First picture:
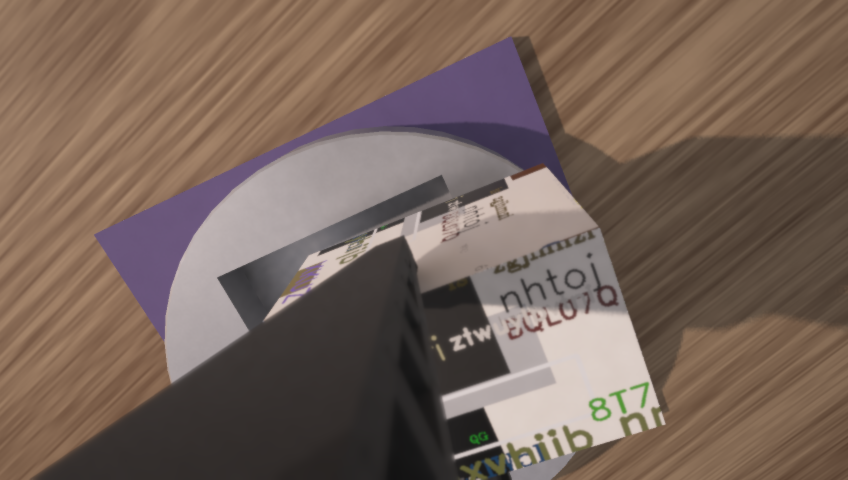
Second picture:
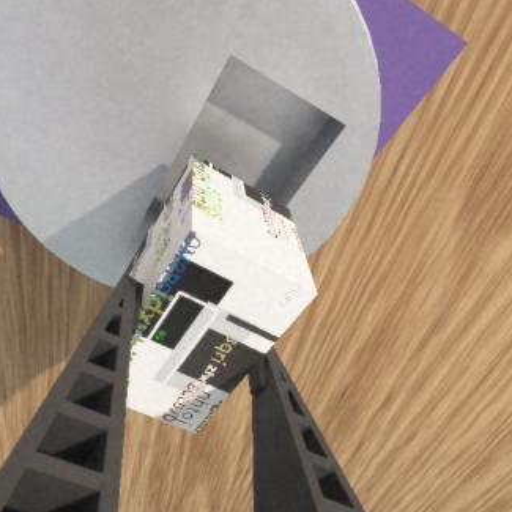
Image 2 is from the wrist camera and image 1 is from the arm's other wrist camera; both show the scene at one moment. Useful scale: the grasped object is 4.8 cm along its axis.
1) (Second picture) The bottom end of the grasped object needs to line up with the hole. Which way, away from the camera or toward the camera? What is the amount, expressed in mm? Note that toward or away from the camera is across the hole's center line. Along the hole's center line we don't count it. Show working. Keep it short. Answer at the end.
The second picture: leading end at (194, 254), hole at (233, 181)
The first picture: leading end at (449, 275), hole at (362, 293)
Let g be the gap along the axis, d the offset away from the second picture's camera, and s the offset to the right in the second picture
s ≈ -12.2 mm
In the second picture it looks 22.7 mm out along the axis: 0.45 g + 0.89 d + 0.07 s = 22.7
In the first picture it looks -8.1 mm out along the axis: 0.38 g - 0.84 d - 0.38 s = -8.1
Solving: g = 11.8 mm, d = 20.5 mm
So: toward, 20.5 mm
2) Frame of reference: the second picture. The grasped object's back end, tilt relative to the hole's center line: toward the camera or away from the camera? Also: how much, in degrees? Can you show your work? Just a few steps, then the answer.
Leading end at (194, 254)
30 mm back along its center line: (194, 306)
If it were straight, that would be at (191, 313)
The difference has a component of 6.4 px toward the camera
At about 2.64 px/mm, that's 6.4 / 2.64 = 2.4 mm
Its back end leans asin(2.4 / 30) = 5° that way, so its leading end points away from the camera
So: toward, 5°
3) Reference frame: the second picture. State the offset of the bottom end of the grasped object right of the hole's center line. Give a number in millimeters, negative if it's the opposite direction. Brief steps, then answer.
Leading end at (194, 254), hole at (233, 181)
Gap along the axis ≈ 12.0 mm
Pushed straight in, it lands at (196, 235)
Its miss has a component of 36.2 px left
Scale that way ≈ 2.97 px/mm
Offset = 36.2 / 2.97 = 12.2 mm
So: -12.2
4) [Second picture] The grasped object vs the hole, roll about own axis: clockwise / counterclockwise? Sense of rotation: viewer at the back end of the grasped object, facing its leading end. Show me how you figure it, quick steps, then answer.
Across its leading end, its midline runs from (148, 231) to (238, 276)
Matched to the hole, that would run from (147, 232) to (239, 275)
So it's rolled about 2° clockwise
So: clockwise
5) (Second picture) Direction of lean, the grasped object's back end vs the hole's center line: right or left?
right
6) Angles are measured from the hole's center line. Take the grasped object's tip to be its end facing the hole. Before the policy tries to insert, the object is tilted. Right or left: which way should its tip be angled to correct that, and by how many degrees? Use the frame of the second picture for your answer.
Right, 2 degrees
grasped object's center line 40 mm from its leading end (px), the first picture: (450, 366)
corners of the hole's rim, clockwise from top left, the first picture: (216, 277), (441, 174), (502, 309), (291, 400)
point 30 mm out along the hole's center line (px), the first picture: (351, 347)
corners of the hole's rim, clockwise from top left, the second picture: (230, 54), (346, 125), (235, 275), (136, 229)
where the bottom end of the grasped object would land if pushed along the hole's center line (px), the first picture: (446, 260)
